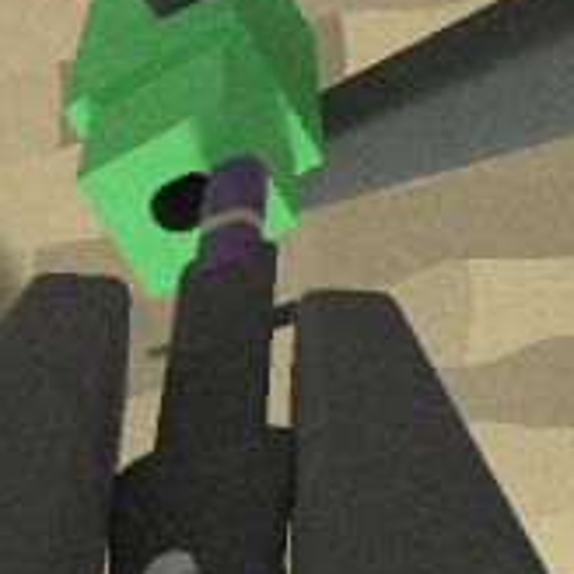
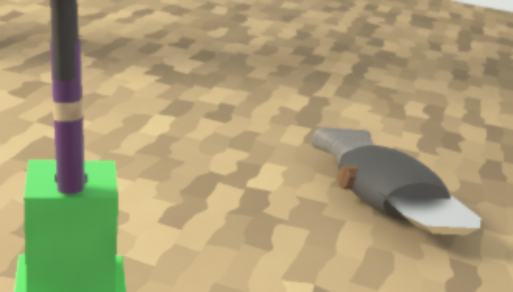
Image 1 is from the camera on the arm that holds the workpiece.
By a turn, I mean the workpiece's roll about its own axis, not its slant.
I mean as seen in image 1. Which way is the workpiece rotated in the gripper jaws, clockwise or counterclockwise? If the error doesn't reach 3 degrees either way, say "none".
counterclockwise
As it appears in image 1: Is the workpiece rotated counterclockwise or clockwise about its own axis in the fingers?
counterclockwise
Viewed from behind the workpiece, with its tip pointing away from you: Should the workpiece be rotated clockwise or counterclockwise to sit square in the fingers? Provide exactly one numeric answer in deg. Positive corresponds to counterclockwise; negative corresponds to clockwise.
-26
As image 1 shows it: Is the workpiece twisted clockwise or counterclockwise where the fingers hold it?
counterclockwise
